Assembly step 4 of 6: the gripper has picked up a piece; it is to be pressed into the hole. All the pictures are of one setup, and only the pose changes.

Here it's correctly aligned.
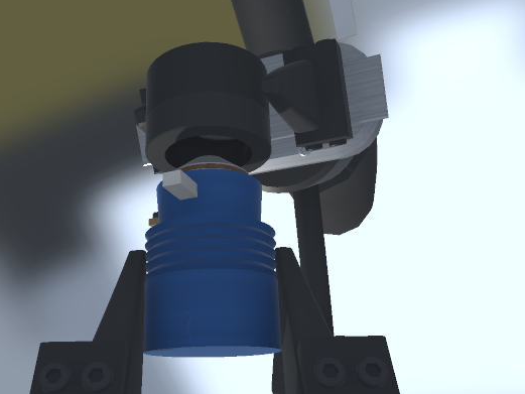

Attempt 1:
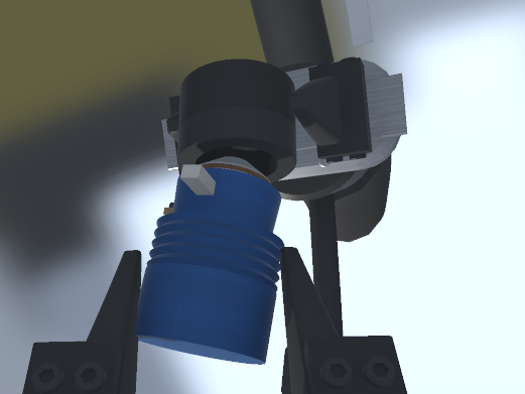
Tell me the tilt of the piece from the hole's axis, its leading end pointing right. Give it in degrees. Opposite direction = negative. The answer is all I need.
9.7
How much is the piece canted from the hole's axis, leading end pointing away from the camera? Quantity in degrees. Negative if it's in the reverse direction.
0.6
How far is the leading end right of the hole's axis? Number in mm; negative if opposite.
-0.6
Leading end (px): [234, 164]

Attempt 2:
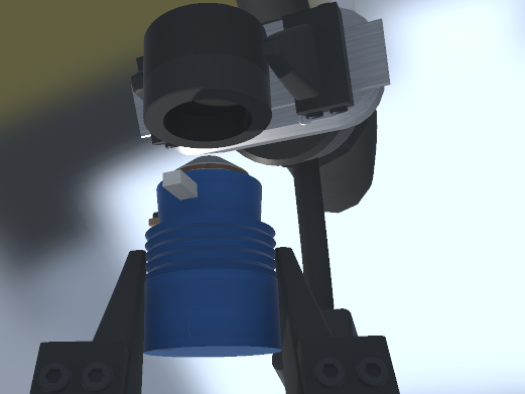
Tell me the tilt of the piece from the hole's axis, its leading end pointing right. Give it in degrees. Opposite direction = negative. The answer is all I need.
0.5
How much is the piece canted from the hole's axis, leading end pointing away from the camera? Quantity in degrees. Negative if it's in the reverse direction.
1.9
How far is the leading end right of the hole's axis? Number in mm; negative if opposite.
-0.1
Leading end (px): [208, 162]

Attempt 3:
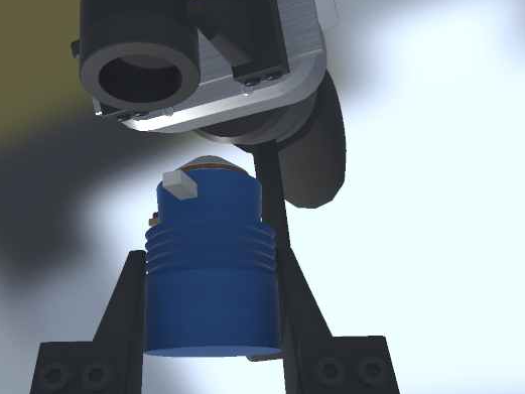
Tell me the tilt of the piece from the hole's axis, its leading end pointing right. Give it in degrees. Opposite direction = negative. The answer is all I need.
2.2
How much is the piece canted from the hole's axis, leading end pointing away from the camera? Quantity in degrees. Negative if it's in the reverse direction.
0.0
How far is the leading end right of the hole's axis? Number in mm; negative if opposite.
18.3
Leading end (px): [208, 162]

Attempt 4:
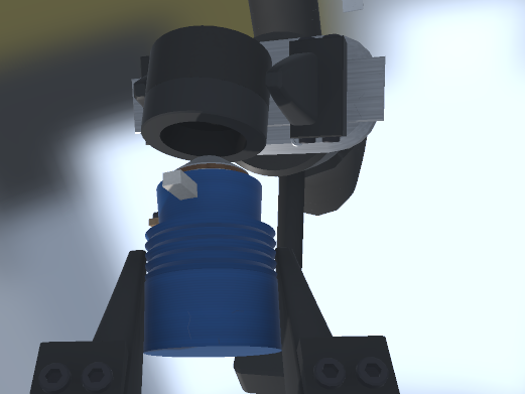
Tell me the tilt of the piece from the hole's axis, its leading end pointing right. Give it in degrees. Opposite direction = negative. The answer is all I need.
-6.0
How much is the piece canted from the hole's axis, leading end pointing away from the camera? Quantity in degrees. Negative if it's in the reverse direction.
4.6
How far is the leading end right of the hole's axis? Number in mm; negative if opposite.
2.1
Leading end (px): [208, 162]

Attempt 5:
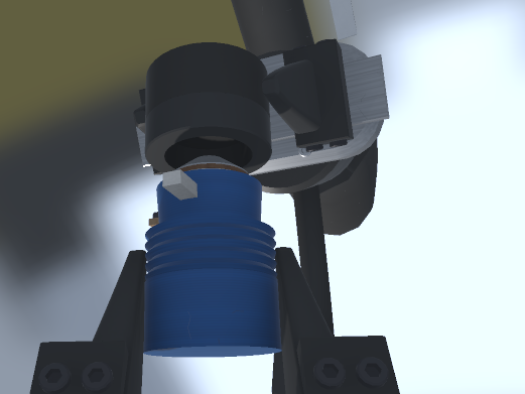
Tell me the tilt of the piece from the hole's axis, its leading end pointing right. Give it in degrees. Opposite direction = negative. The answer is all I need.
0.0
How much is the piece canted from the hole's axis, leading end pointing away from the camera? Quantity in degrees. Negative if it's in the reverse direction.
0.0
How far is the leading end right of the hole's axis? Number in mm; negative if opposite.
0.0
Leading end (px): [208, 162]

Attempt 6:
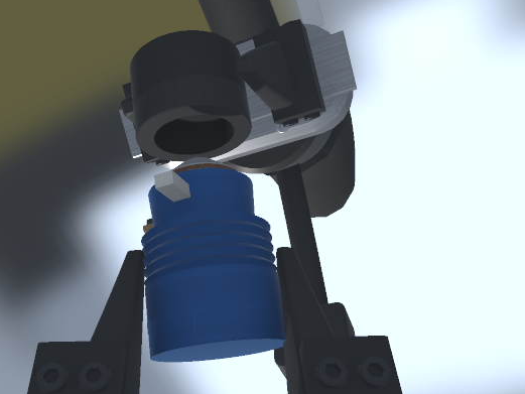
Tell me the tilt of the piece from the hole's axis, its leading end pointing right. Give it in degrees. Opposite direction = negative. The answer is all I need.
0.3
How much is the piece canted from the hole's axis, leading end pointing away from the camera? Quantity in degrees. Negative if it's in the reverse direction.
2.1
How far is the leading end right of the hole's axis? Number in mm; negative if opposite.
-0.1
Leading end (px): [197, 165]
